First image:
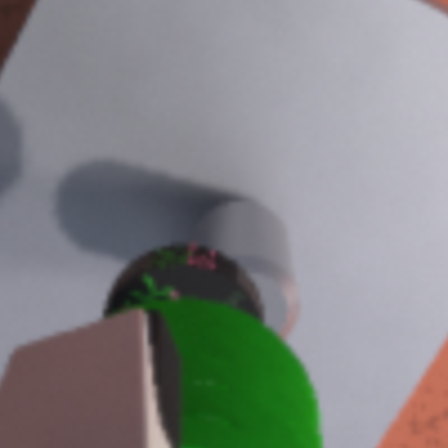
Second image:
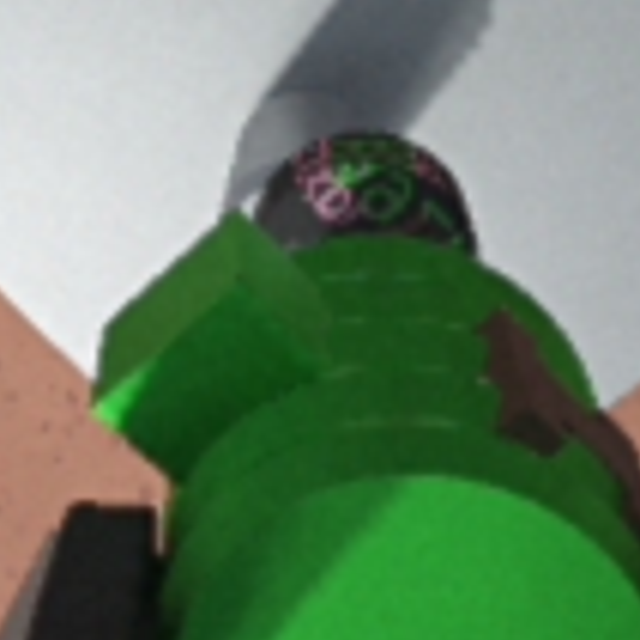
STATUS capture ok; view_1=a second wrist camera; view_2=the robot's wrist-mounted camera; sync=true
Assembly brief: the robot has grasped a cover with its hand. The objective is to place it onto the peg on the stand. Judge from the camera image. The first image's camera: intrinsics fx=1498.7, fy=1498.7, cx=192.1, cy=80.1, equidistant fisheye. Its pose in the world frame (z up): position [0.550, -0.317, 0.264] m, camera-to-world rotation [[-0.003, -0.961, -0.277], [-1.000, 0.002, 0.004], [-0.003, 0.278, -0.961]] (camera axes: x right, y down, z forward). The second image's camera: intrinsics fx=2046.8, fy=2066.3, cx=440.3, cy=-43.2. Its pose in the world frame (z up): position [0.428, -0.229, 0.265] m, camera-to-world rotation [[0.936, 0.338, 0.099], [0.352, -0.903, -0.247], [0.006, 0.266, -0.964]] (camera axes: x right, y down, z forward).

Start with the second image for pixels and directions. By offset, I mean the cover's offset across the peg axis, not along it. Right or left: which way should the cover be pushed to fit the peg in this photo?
It should be pushed to the left.
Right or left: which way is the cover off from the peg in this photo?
It's off to the right.
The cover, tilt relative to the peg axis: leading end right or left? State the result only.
left
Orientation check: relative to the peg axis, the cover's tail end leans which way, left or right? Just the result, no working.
right
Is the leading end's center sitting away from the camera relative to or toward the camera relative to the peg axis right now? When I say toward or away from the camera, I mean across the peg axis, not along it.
toward
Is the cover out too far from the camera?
No
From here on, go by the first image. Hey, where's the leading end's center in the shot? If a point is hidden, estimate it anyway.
(184, 319)
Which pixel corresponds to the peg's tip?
(244, 311)
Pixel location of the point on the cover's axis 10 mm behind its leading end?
(181, 343)
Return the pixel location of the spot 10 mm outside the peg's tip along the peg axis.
(246, 337)
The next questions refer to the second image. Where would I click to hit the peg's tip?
(291, 239)
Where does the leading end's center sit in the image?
(361, 235)
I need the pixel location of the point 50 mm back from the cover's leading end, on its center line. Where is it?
(392, 464)
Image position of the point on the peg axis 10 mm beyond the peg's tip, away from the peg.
(286, 275)
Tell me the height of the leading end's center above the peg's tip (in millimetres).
15 mm
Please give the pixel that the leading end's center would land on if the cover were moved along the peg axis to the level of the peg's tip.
(365, 183)
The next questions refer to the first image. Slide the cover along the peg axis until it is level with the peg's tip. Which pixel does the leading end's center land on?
(185, 279)
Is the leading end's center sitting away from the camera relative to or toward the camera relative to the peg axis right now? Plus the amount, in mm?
toward, 6 mm
